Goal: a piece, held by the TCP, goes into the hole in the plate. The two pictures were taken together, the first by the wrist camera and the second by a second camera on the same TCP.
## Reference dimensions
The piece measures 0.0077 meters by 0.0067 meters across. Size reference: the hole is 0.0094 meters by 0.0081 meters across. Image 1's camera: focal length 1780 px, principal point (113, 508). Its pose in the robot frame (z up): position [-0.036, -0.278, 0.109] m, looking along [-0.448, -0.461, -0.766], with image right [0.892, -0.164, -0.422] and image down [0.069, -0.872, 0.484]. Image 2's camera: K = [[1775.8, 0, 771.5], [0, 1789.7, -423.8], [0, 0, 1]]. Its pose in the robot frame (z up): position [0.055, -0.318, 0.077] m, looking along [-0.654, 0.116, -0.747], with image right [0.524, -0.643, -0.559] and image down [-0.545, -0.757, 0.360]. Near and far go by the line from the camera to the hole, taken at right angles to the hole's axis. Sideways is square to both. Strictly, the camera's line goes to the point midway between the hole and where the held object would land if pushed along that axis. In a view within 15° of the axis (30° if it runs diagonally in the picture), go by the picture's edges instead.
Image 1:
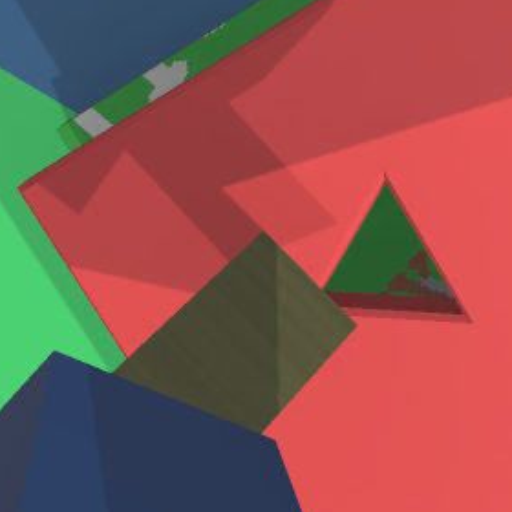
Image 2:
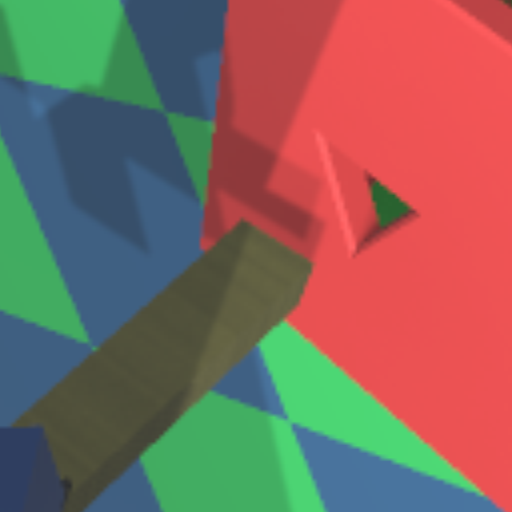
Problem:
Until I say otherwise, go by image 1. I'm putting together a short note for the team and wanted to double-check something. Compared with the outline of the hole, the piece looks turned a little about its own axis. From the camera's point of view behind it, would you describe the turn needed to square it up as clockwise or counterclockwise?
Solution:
Clockwise

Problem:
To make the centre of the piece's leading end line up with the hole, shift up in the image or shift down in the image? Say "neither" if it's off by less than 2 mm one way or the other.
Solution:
neither

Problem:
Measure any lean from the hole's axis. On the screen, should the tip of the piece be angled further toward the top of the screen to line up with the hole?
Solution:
No

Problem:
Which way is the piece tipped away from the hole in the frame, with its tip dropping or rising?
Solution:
rising

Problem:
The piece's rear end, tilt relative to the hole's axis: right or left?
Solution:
left

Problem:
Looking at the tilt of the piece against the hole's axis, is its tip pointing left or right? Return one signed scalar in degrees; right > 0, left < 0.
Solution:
8
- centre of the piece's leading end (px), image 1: (288, 299)
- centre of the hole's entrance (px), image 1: (384, 269)
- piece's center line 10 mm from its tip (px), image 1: (211, 378)
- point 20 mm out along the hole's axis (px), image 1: (288, 408)
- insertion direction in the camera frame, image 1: [0.37, -0.46, 0.81]
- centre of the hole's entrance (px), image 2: (361, 201)
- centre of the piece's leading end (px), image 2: (285, 262)
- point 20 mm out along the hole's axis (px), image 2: (134, 381)
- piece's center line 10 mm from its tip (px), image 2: (173, 366)
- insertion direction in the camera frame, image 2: [0.54, -0.30, 0.79]
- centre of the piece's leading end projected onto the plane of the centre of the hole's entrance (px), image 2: (335, 222)
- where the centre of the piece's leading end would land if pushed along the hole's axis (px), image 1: (311, 270)
